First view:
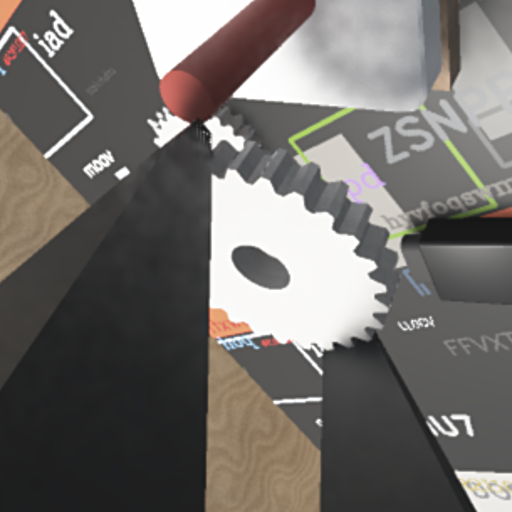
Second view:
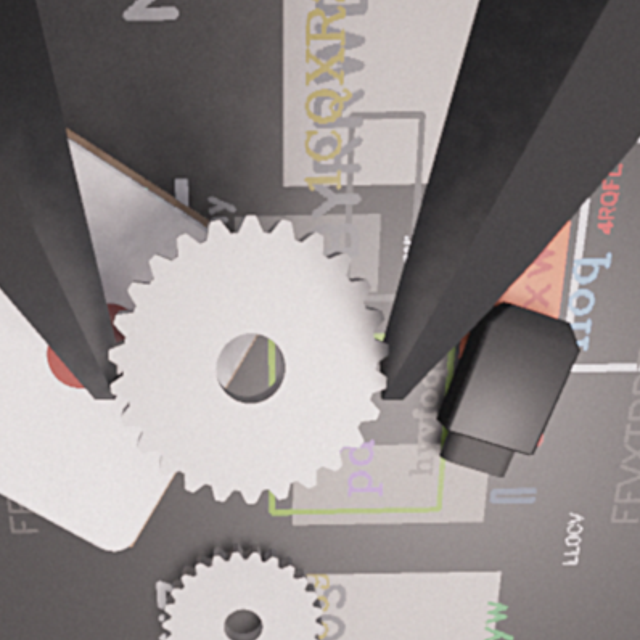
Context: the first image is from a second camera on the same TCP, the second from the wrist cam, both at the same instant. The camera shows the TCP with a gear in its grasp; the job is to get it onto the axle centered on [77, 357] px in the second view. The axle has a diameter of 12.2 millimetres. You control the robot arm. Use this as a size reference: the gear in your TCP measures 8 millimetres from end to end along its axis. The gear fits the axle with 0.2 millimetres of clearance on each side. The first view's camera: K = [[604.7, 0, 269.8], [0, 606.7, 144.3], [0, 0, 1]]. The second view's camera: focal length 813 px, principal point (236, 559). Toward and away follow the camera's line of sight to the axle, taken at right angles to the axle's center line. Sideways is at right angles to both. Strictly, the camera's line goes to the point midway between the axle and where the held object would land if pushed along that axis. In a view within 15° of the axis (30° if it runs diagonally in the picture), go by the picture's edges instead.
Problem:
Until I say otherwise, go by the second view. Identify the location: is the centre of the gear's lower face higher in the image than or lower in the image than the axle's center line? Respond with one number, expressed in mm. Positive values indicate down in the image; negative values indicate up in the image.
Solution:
0
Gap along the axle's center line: 5 mm
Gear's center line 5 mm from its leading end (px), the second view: (249, 366)
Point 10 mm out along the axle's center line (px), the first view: (155, 126)
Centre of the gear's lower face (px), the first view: (276, 238)
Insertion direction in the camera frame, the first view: [0.46, -0.57, 0.69]
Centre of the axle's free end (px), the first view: (186, 98)
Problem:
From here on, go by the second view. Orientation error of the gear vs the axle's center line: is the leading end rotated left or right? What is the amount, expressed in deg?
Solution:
Left, 4 degrees
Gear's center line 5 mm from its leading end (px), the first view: (266, 257)
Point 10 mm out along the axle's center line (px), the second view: (67, 365)
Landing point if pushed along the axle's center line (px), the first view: (287, 221)
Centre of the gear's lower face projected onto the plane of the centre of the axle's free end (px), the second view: (246, 358)
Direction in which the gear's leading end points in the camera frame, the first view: [0.41, -0.62, 0.67]
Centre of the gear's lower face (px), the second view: (247, 362)
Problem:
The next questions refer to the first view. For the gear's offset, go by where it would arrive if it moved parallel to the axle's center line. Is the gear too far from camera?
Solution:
Yes
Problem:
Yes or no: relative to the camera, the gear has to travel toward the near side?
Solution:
Yes
